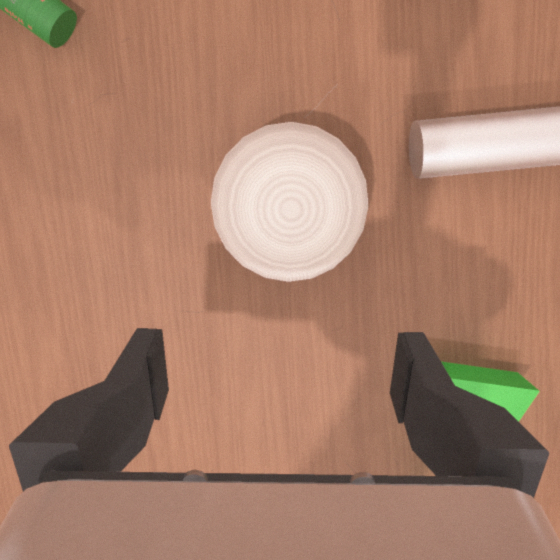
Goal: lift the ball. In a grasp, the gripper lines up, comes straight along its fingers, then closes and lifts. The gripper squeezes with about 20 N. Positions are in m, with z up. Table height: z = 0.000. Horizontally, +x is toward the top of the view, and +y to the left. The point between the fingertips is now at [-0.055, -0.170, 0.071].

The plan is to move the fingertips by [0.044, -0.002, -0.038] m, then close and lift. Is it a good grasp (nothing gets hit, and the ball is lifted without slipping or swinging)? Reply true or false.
true

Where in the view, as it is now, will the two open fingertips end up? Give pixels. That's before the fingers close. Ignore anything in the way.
[188, 206] and [382, 209]

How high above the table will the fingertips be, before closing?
0.034 m

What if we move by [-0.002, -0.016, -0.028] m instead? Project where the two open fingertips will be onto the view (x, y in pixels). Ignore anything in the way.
[226, 336] and [419, 339]

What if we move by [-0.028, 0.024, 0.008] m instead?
[84, 455] and [315, 458]
